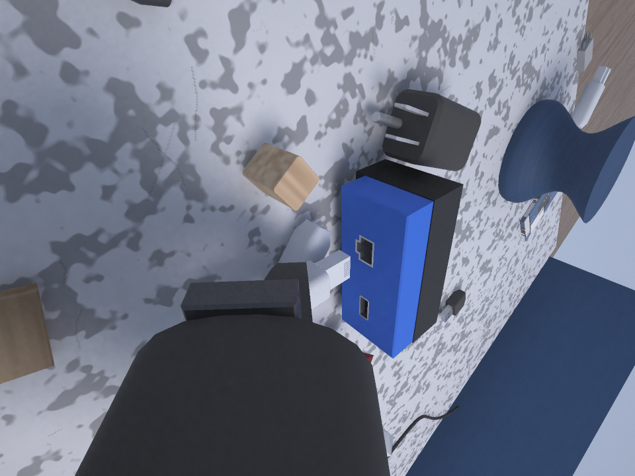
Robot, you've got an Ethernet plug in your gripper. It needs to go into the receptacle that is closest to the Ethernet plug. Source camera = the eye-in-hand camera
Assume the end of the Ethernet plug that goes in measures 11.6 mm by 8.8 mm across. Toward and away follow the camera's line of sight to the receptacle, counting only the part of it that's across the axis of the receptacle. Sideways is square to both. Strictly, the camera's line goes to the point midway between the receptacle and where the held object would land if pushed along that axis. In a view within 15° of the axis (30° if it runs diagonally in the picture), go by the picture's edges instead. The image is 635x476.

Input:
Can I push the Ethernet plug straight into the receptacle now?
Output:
Yes. It's lined up and straight, so slide it straight in.
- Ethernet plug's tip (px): (345, 263)
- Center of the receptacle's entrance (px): (366, 251)
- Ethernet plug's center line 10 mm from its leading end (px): (328, 273)
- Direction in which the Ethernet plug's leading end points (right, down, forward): [0.75, -0.38, 0.54]
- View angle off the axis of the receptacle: 52 deg
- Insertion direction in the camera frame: [0.75, -0.38, 0.54]
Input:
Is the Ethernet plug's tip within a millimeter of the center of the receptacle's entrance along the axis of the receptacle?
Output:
No
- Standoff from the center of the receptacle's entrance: 0.0134 m
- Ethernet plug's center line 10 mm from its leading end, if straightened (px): (328, 273)
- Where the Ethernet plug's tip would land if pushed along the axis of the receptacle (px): (366, 251)
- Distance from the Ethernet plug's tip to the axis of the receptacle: 0.0002 m
